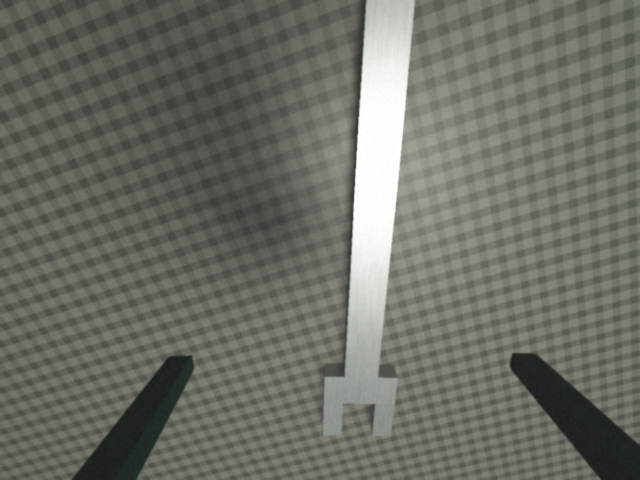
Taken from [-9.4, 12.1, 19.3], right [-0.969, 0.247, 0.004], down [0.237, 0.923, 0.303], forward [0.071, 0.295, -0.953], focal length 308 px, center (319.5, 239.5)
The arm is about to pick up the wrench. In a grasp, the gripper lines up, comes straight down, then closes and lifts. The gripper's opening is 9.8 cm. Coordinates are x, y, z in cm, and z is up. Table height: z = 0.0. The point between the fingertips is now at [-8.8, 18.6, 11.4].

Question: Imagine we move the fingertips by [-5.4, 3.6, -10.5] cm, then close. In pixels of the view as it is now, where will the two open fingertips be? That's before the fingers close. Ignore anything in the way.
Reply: [353, 279] and [502, 278]

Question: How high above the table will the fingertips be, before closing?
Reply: 0.9 cm

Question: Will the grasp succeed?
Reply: No
